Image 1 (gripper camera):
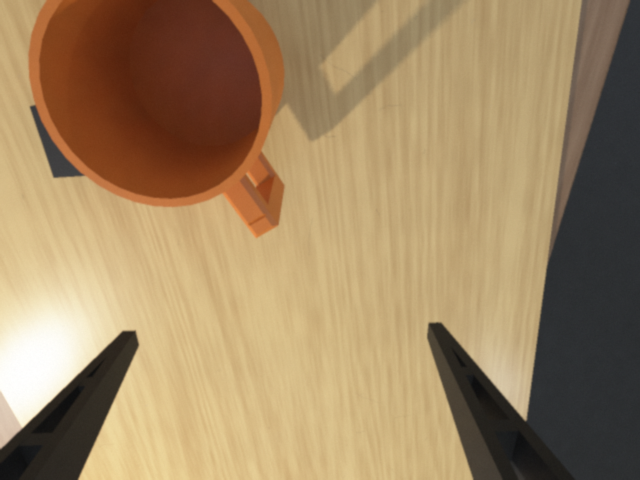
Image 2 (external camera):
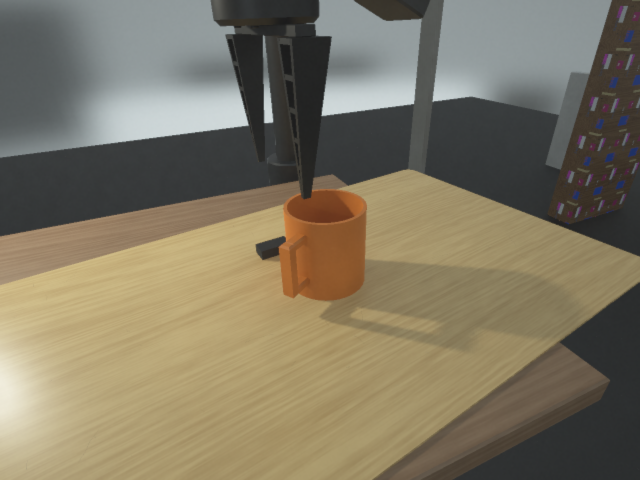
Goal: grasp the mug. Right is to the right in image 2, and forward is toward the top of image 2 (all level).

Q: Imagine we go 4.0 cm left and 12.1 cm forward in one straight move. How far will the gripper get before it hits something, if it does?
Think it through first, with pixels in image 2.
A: Path of the gripper's tip: (281, 177) to (253, 136)
Height above the table: 14.4 cm to 14.4 cm
Nothing is in the way.
Answer: All the way
